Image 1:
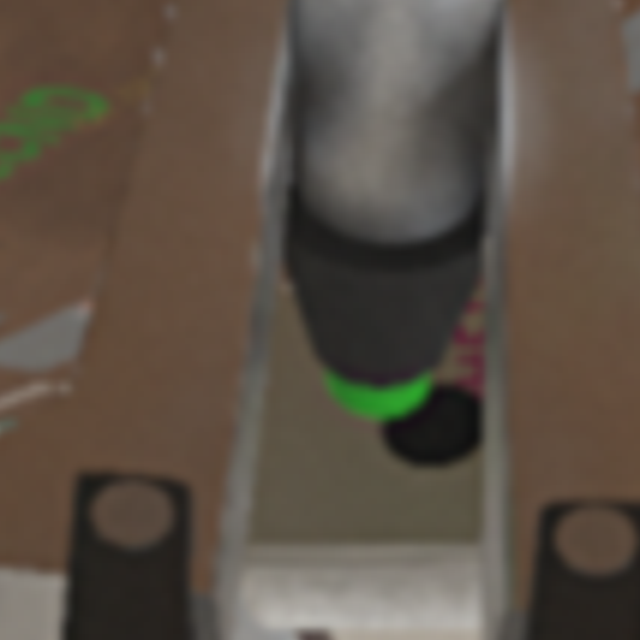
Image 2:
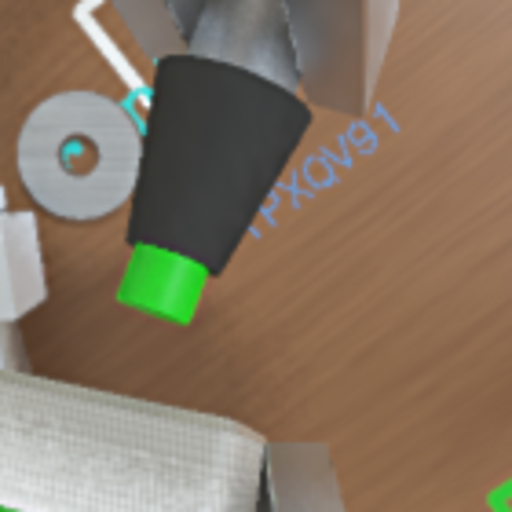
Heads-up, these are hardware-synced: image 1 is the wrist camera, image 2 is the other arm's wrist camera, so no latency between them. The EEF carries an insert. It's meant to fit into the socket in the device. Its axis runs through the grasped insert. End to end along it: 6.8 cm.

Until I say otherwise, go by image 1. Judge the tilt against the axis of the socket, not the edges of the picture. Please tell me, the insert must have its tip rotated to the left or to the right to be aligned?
To the right.

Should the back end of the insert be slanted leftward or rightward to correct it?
It should be slanted leftward.

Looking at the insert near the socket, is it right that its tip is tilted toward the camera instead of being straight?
No

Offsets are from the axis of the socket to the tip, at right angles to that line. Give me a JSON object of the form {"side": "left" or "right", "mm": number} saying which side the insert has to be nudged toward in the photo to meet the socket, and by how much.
{"side": "right", "mm": 5}

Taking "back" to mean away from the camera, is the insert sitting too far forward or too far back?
too far forward

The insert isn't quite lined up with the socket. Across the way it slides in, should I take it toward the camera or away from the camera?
away

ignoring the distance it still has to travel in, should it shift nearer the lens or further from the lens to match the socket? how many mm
further from the lens, 1 mm
